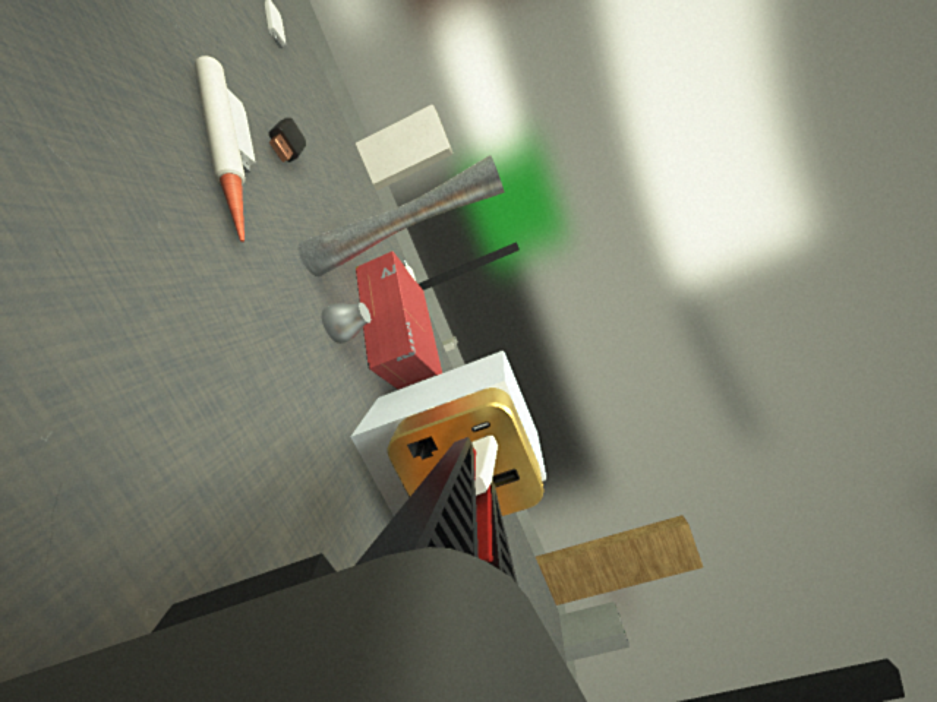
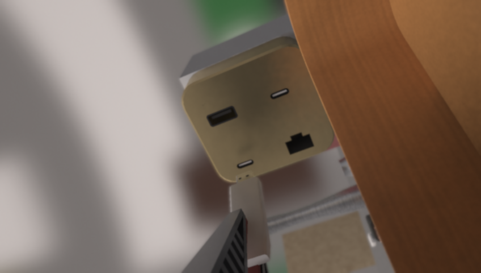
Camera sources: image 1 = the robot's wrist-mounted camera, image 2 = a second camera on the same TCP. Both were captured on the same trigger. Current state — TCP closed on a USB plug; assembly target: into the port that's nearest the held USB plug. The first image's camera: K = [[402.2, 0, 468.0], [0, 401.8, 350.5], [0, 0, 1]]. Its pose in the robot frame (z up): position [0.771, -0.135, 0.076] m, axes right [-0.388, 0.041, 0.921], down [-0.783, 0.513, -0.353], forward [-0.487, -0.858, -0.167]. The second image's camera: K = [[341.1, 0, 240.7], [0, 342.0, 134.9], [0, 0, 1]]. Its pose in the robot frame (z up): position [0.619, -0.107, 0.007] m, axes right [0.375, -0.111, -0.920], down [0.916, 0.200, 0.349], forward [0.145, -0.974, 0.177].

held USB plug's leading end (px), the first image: (481, 441)
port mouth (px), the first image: (480, 426)
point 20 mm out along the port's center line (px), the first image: (479, 450)
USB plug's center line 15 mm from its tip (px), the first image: (477, 453)
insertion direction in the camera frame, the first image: [0.06, -0.28, 0.96]
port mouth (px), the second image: (245, 164)
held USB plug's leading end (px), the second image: (244, 173)
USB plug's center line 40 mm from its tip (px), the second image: (251, 248)
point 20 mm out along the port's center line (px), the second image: (245, 187)
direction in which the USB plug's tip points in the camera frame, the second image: [-0.06, -0.60, 0.80]
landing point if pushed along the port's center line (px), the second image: (244, 162)
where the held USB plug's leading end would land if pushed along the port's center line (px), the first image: (481, 429)
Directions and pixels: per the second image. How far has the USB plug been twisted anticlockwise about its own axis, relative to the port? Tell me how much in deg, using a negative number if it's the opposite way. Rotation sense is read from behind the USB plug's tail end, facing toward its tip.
2
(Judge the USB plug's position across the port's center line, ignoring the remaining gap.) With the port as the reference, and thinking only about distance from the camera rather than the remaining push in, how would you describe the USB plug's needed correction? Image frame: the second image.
Further from the camera
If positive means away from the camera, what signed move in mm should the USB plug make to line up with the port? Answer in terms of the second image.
+1.1 mm
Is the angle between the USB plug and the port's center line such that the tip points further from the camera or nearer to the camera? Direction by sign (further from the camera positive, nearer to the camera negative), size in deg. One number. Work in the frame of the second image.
-11
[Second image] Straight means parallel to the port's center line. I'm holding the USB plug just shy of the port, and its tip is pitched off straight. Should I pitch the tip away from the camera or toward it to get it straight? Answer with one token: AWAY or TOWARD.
AWAY
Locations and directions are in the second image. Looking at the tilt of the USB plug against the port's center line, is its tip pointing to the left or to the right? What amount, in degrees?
left, 4°
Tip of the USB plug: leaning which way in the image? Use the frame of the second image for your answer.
Left
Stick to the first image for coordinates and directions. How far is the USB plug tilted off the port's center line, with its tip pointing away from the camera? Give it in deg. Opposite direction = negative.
10
